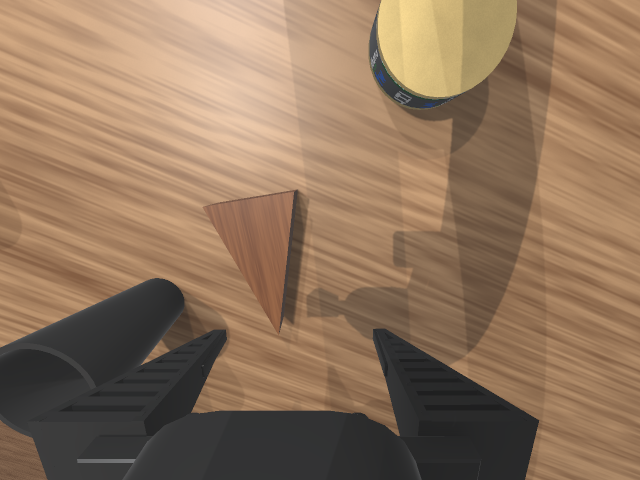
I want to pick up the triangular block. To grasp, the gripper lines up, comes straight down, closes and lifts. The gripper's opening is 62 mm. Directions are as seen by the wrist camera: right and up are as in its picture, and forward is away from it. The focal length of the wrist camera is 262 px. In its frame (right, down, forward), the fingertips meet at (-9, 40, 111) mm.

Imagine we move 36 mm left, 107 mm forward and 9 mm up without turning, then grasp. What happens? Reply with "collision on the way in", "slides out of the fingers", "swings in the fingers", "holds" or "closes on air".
holds

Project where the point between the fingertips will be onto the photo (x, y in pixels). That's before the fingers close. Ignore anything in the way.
(266, 277)

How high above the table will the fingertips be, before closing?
22 mm

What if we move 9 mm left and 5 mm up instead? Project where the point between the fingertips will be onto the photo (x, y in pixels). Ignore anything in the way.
(277, 323)

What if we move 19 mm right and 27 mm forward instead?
(339, 316)

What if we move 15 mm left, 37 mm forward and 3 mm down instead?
(277, 315)

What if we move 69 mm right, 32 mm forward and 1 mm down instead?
(430, 314)

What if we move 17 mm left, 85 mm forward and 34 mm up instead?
(285, 247)

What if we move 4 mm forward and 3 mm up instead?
(300, 322)

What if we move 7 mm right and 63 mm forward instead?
(317, 300)

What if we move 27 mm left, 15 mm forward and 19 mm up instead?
(246, 283)
